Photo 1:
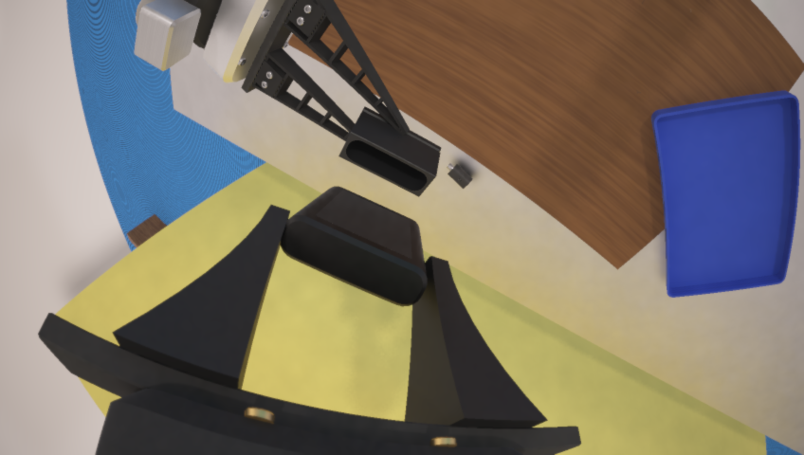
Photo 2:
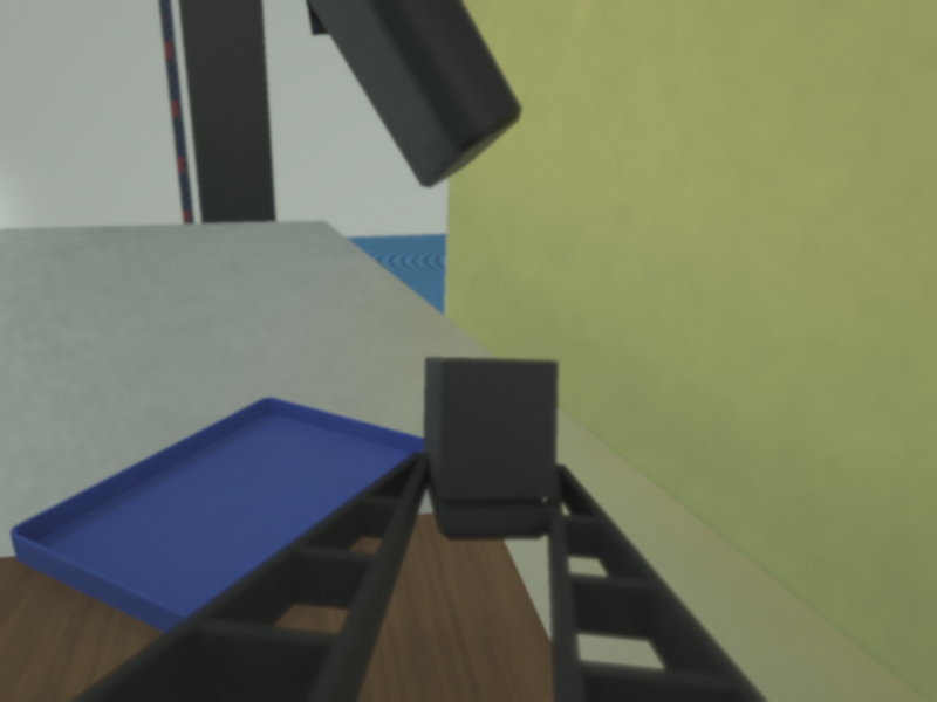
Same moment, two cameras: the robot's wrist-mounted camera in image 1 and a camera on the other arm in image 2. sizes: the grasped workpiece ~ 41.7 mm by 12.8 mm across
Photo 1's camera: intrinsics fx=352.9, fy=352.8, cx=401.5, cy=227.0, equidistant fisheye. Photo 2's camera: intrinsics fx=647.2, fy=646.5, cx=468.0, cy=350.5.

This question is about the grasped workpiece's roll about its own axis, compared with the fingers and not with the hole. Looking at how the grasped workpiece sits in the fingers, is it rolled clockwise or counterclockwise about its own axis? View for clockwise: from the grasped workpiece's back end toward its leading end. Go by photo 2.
Clockwise
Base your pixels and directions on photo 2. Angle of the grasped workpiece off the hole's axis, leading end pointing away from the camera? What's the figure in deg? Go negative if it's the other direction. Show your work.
If it were straight, the grasped workpiece would be seen about 107° from end-on
It's seen about 93° from end-on
Its back end leans 107 - 93 = 14° closer to the camera, so its leading end points farther from the camera
Final answer: 14
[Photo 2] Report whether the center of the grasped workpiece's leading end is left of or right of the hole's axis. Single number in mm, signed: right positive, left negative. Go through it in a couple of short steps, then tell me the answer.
Leading end at (468, 158), hole at (479, 358)
Gap along the axis ≈ 36.3 mm
Pushed straight in, it lands at (464, 357)
Its miss has a component of 15.2 px left
Scale that way ≈ 5.51 px/mm
Offset = 15.2 / 5.51 = 2.8 mm
Final answer: -2.8
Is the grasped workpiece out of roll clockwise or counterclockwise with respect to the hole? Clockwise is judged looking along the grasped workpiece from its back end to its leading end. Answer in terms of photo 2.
Counterclockwise
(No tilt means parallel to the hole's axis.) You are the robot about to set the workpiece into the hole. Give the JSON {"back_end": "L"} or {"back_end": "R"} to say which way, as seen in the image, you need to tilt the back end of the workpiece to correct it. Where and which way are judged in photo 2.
{"back_end": "R"}
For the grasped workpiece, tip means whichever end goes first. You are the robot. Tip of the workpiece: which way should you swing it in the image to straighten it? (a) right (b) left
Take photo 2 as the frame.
b
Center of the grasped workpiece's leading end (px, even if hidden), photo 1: (371, 216)
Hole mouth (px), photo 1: (386, 166)
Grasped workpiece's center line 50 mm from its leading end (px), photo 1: (354, 258)
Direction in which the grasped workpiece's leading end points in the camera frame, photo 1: [0.01, -0.26, 0.97]
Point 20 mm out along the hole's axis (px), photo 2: (481, 248)
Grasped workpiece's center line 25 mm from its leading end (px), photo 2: (394, 31)
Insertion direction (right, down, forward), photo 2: [-0.02, 1.00, -0.01]
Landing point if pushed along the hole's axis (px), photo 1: (389, 162)
